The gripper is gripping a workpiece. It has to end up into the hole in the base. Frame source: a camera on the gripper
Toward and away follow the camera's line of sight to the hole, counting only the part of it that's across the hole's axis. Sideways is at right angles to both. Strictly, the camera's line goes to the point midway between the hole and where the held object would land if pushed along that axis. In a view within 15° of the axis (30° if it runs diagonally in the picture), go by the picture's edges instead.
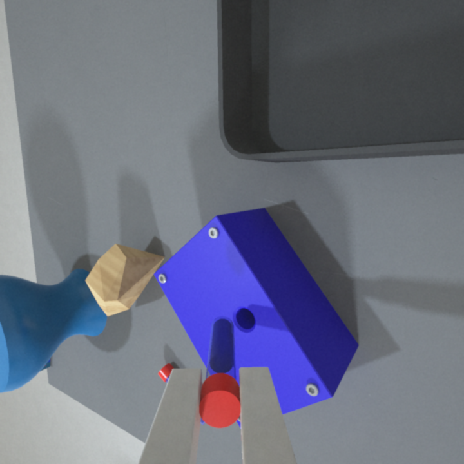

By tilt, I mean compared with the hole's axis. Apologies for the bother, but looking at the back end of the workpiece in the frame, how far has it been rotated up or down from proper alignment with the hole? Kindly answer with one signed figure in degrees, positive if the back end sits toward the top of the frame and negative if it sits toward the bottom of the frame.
-21.9°
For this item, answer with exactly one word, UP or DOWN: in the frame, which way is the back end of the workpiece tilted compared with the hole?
DOWN
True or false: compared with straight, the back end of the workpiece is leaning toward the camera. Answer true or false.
true
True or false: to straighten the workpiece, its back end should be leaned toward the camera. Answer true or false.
false
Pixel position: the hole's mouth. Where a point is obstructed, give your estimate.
(243, 319)
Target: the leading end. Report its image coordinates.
(222, 325)
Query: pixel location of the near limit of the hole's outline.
(251, 314)
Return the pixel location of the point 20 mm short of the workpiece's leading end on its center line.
(221, 352)
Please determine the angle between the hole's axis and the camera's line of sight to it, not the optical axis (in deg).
38.8
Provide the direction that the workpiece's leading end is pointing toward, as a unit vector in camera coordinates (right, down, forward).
[-0.01, -0.17, 0.99]
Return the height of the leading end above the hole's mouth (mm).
13.9
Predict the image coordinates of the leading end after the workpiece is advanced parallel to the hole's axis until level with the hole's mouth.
(240, 313)
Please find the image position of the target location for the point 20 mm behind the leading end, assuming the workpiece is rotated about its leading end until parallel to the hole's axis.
(189, 347)
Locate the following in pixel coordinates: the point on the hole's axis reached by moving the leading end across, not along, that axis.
(226, 332)
